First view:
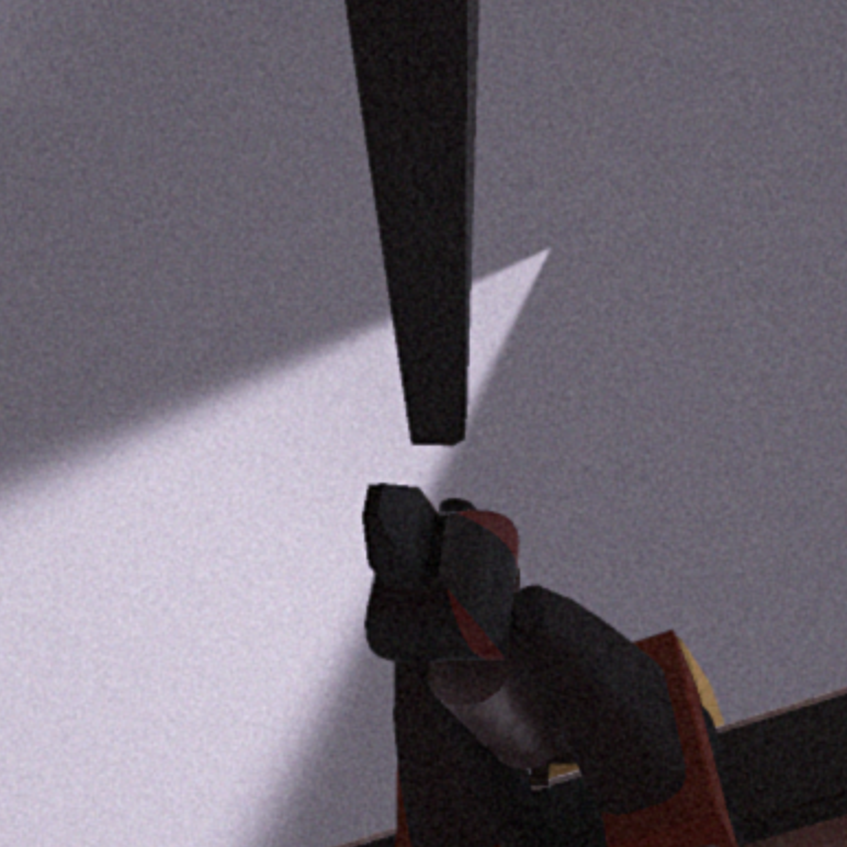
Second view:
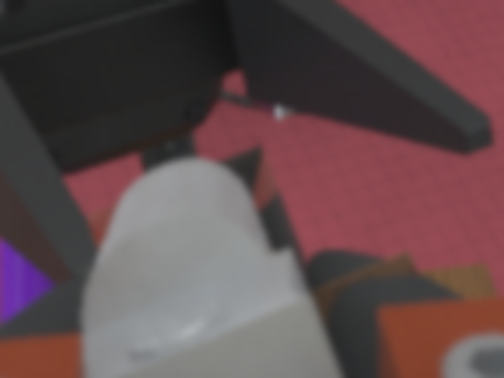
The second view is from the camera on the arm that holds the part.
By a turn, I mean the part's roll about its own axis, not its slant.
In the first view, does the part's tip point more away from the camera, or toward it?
Toward
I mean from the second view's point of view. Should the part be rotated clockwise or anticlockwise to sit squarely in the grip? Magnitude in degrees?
17.6° clockwise
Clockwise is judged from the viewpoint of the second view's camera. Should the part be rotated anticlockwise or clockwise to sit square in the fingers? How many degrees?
17.6° clockwise
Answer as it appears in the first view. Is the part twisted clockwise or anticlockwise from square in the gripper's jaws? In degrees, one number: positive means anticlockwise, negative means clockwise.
-17.6
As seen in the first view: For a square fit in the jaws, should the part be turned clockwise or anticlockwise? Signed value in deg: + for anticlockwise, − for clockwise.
17.6
